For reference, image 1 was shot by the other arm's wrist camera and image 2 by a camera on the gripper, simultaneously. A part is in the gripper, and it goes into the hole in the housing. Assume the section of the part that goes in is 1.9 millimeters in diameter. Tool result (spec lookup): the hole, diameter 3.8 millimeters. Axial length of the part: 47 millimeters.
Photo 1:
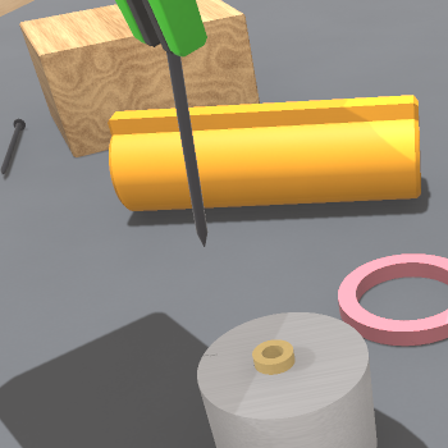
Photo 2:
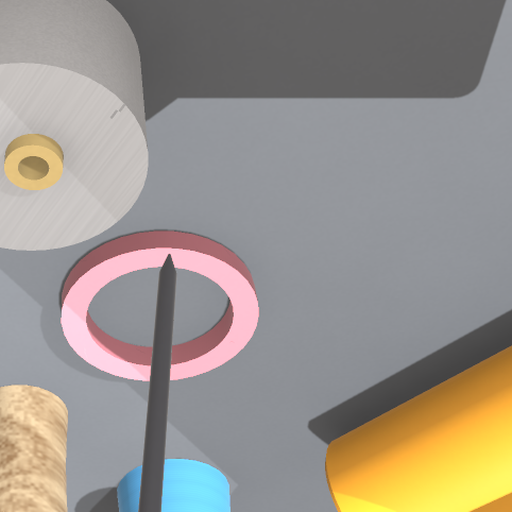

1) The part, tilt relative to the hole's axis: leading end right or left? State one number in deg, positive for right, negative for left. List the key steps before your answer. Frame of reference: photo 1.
Leading end at [204, 246]
30 mm back along its center line: [175, 69]
If it were straight, that would be at [159, 63]
The difference has a component of 14.8 px right
At about 7.07 px/mm, that's 14.8 / 7.07 = 2.1 mm
Its tail end leans asin(2.1 / 30) = 4° that way, so its leading end points left
So: -4

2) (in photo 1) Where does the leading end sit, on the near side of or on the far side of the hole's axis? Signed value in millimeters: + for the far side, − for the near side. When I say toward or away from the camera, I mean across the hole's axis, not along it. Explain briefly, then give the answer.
Photo 1: leading end at [204, 246], hole at [272, 351]
Photo 2: leading end at [169, 254], hole at [33, 168]
Let g be the gap along the axis, d the offset away from photo 1's camera, and s the offset to the right in photo 1
s ≈ -7.4 mm
In photo 1 it looks 19.8 mm out along the axis: 0.81 g + 0.59 d + 0.02 s = 19.8
In photo 2 it looks 15.1 mm across the axis (right is positive): 0.93 d - 0.37 s = 15.1
Solving: g = 14.9 mm, d = 13.3 mm
So: 13.3

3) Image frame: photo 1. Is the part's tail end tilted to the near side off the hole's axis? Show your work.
If it were straight, the part would be seen about 62° from end-on
It's seen about 56° from end-on
Its tail end leans 62 - 56 = 6° to the near side, so its leading end points to the far side
So: yes

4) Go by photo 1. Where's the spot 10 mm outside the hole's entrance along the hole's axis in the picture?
[263, 303]

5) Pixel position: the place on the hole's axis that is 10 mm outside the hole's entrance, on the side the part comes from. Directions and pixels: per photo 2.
[29, 225]

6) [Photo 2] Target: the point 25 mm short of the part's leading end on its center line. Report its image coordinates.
[153, 465]

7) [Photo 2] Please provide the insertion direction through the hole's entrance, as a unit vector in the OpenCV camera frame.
[0.00, -0.59, 0.81]

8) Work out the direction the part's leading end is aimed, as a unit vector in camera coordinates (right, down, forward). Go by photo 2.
[0.13, -0.60, 0.79]

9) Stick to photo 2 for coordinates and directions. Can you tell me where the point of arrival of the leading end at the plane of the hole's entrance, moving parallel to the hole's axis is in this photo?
[160, 164]

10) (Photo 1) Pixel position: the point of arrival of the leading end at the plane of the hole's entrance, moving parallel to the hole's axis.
[222, 318]
